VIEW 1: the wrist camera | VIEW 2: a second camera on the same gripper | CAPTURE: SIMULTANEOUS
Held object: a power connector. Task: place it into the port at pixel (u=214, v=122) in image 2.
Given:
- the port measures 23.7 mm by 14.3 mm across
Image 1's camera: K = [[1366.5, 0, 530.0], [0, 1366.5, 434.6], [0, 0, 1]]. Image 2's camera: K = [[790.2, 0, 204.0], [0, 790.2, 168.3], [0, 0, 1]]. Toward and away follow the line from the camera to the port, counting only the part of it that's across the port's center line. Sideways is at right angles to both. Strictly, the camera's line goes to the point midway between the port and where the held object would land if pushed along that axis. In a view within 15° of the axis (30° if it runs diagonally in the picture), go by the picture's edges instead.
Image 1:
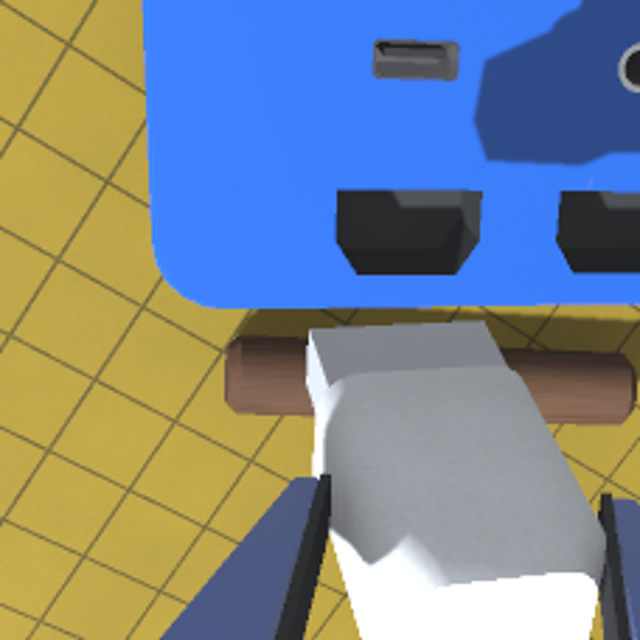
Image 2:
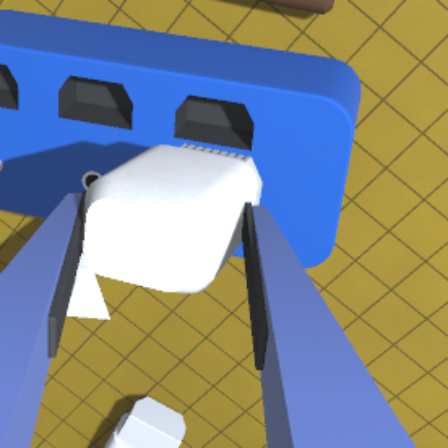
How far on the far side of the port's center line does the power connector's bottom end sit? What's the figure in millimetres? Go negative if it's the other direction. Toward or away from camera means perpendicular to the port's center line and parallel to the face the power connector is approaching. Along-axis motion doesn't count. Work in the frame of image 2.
-8.6
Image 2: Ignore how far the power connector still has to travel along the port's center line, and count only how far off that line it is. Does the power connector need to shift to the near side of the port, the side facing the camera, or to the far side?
far
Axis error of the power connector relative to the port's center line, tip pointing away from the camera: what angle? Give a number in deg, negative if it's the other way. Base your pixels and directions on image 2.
9
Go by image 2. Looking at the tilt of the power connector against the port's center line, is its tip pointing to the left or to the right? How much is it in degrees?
8 deg right
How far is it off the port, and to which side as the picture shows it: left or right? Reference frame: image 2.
7.3 mm to the right
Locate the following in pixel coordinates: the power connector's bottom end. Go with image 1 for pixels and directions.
(393, 368)
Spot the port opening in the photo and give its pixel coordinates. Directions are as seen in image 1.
(408, 232)
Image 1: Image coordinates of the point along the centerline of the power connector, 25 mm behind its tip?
(440, 482)
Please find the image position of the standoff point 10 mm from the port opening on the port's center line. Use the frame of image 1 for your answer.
(420, 251)
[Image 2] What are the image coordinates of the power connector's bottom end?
(214, 178)
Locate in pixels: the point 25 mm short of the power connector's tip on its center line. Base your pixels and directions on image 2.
(181, 206)
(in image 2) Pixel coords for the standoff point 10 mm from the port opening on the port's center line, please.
(206, 135)
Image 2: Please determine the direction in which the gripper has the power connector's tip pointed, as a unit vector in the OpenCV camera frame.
[0.28, -0.23, 0.93]
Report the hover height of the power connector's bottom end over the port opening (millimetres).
45.0
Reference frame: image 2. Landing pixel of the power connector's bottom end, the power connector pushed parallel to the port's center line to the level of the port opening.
(249, 111)
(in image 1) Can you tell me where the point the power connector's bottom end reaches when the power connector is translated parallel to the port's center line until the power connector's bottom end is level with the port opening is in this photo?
(346, 263)
